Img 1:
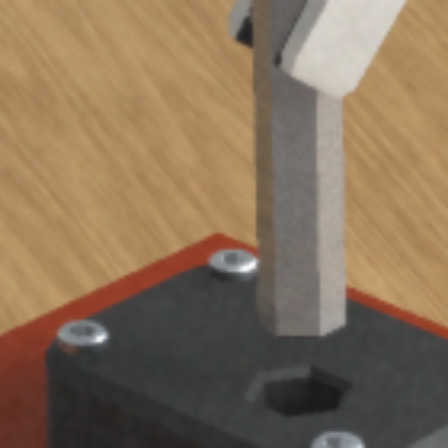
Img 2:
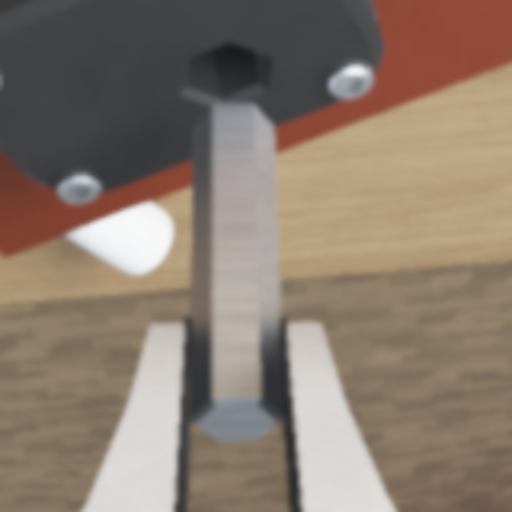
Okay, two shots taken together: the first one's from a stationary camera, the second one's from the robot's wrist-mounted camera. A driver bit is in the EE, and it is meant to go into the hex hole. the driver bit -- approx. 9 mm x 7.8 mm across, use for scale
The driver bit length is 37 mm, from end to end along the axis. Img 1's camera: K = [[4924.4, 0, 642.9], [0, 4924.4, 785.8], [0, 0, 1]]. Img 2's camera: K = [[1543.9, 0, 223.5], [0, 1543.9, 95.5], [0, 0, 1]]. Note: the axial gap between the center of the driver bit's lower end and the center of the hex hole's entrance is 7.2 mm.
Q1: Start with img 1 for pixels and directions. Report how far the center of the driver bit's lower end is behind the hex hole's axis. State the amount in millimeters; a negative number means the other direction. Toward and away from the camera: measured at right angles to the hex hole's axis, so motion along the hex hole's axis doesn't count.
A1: +0.3
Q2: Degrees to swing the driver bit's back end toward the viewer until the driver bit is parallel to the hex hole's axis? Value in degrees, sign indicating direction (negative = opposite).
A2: +7
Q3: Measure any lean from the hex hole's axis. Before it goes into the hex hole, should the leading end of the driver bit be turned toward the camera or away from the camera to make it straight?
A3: away
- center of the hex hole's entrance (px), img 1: (299, 390)
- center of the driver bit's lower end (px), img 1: (302, 327)
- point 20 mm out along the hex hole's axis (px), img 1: (301, 216)
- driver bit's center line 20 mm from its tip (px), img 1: (298, 141)
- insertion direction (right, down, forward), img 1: [-0.05, 0.84, 0.54]
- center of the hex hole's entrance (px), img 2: (226, 76)
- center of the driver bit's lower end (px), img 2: (233, 123)
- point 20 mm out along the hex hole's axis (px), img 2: (251, 219)
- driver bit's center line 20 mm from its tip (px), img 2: (235, 274)
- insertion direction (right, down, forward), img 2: [-0.13, -0.76, 0.63]
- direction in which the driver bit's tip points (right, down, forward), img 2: [-0.01, -0.75, 0.66]
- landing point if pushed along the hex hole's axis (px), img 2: (224, 74)
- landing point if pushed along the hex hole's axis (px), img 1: (301, 389)
